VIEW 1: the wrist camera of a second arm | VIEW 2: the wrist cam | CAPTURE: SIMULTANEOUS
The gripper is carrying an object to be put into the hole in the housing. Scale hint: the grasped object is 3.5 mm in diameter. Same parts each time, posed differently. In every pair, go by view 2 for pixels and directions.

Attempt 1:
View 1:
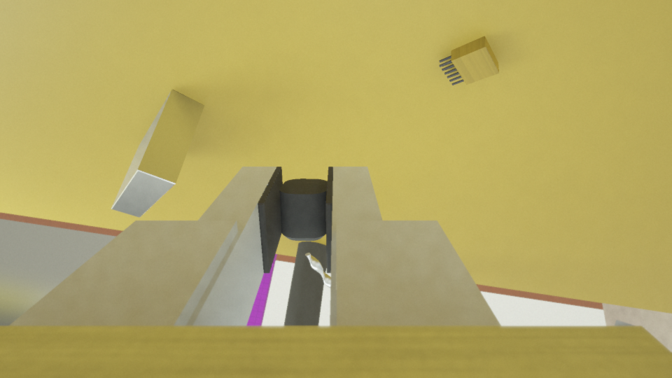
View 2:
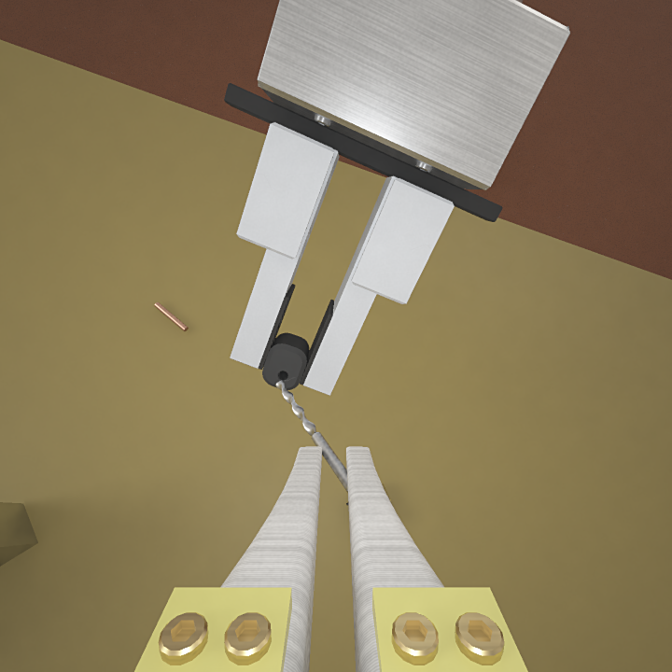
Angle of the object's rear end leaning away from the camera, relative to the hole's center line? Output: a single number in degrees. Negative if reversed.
4
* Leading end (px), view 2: (279, 383)
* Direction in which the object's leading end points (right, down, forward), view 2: [-0.49, -0.47, 0.73]

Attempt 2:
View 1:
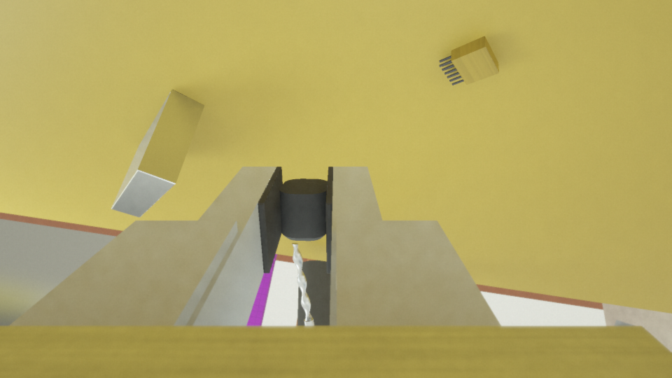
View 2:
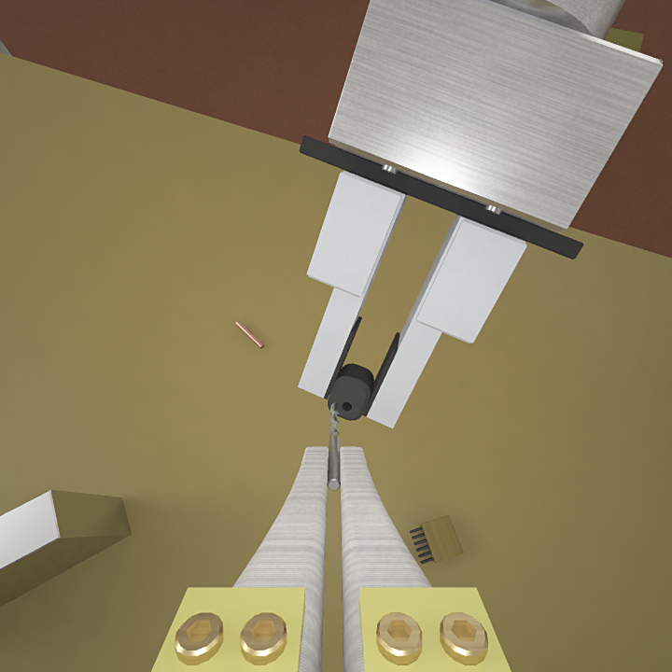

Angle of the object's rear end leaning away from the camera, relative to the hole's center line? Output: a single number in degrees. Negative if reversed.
-7
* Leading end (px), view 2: (334, 404)
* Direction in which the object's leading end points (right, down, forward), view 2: [0.00, -0.21, 0.98]

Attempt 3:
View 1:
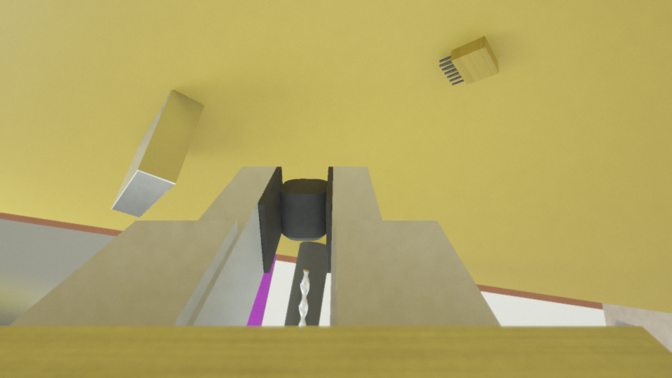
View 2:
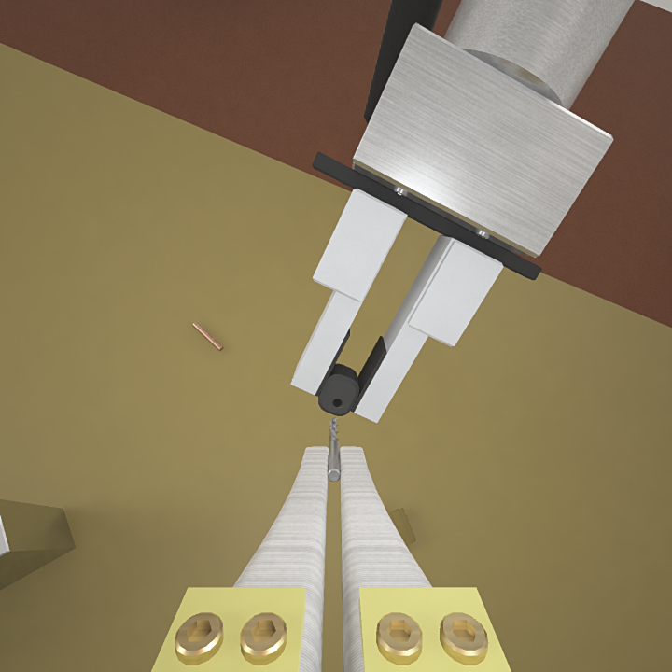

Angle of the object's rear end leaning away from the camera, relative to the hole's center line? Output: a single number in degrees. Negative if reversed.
-11
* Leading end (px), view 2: (334, 420)
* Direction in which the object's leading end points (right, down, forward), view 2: [0.00, -0.05, 1.00]

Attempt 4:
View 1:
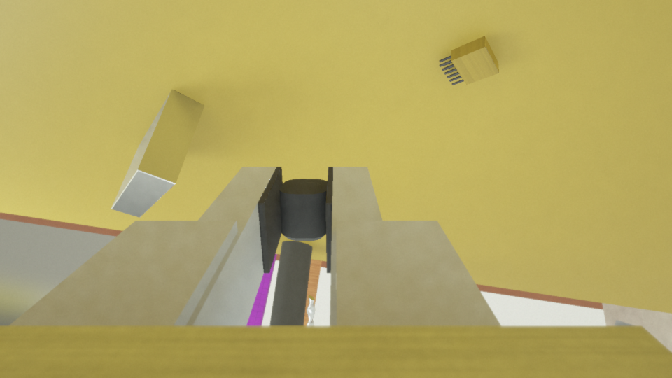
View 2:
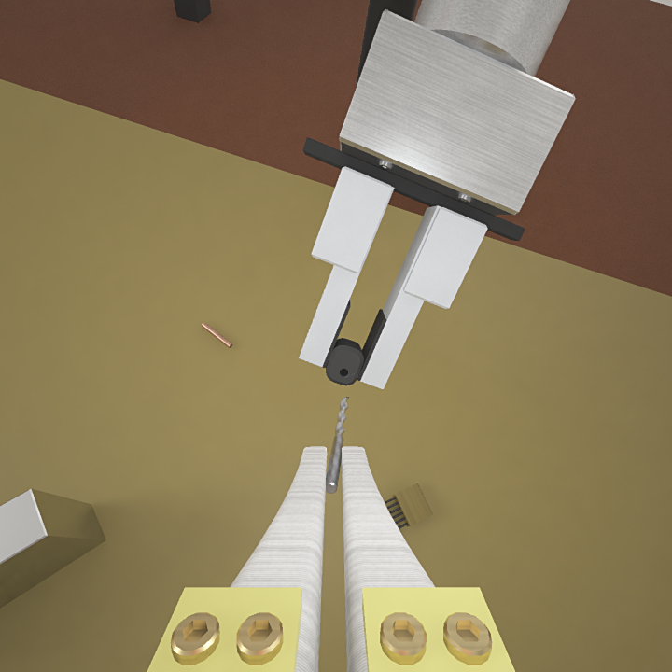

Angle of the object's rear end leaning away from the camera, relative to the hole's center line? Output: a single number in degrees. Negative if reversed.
4
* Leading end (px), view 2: (345, 398)
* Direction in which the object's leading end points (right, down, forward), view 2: [0.10, -0.28, 0.95]

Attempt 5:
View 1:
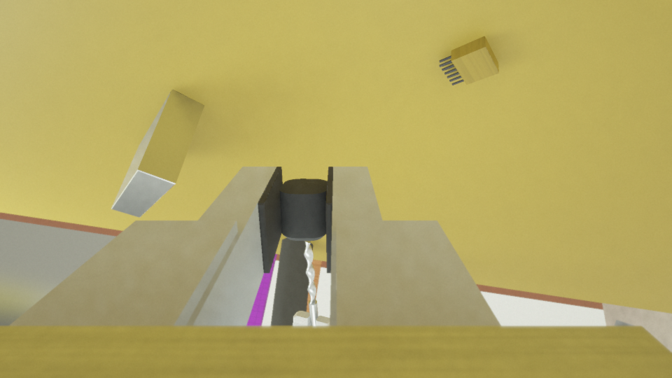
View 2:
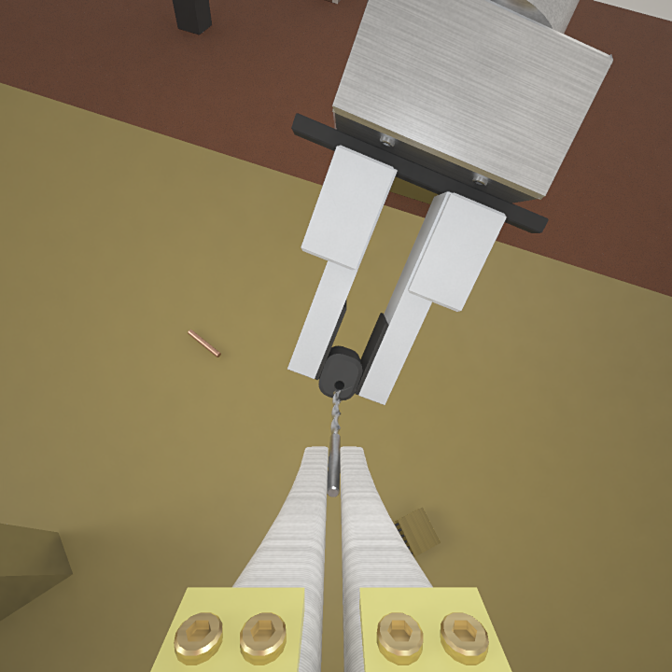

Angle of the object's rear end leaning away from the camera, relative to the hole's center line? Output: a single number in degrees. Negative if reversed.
10
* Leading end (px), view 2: (337, 391)
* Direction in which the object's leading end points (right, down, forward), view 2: [0.02, -0.36, 0.93]
